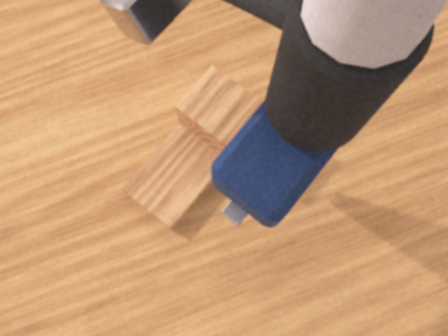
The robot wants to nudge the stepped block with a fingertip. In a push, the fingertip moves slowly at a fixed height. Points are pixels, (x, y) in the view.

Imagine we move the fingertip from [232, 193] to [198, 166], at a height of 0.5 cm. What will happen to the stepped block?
It slides, and turns clockwise by about 25° (seen from above).
